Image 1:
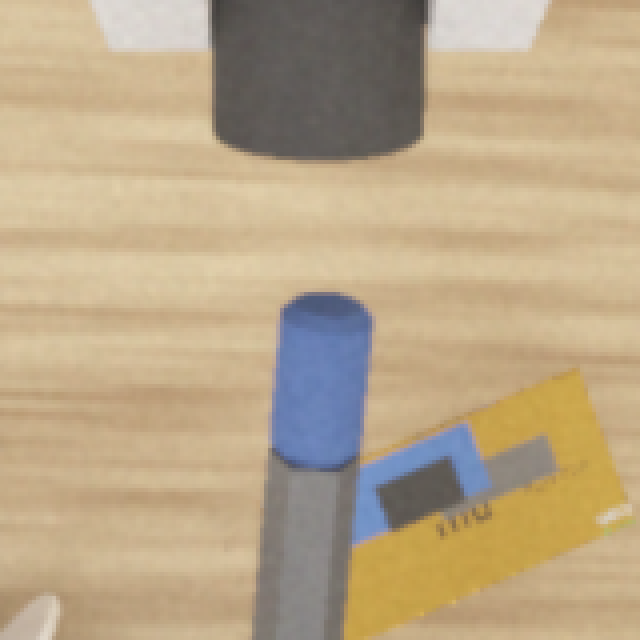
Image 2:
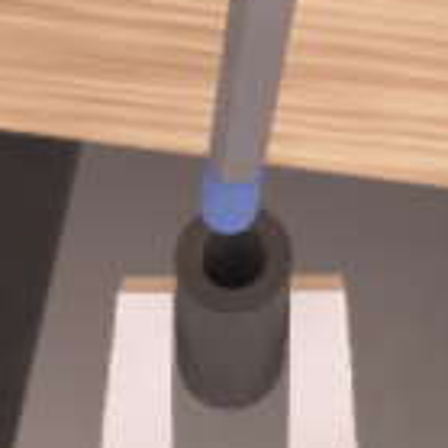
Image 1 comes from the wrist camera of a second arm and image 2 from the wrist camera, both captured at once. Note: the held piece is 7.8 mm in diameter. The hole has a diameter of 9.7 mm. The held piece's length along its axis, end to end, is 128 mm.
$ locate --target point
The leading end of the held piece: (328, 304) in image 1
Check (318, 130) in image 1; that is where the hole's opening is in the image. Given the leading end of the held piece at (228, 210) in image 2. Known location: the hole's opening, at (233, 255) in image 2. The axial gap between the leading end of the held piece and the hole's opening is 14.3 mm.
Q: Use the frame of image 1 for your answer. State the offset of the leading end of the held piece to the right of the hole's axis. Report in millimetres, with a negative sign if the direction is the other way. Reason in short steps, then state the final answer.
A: Leading end at (328, 304), hole at (318, 130)
Gap along the axis ≈ 14.3 mm
Pushed straight in, it lands at (330, 135)
Its miss has a component of 11.7 px right
Scale that way ≈ 12.35 px/mm
Offset = 11.7 / 12.35 = 0.9 mm
Answer: 0.9
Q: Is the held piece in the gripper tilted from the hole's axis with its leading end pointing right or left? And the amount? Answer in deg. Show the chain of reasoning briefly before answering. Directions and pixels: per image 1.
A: Leading end at (328, 304)
20 mm back along its center line: (306, 533)
If it were straight, that would be at (325, 531)
The difference has a component of 18.3 px left
At about 11.95 px/mm, that's 18.3 / 11.95 = 1.5 mm
Its rear end leans asin(1.5 / 20) = 4° that way, so its leading end points right
Answer: 4° right
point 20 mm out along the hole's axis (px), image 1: (316, 362)
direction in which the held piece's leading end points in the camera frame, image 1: [0.09, -0.99, -0.12]
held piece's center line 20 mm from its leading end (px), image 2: (241, 128)
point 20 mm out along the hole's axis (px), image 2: (235, 178)
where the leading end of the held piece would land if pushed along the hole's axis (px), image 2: (227, 265)
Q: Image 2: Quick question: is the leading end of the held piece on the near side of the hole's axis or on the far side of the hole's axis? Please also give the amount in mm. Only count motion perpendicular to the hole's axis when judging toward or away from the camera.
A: 1.4 mm to the near side
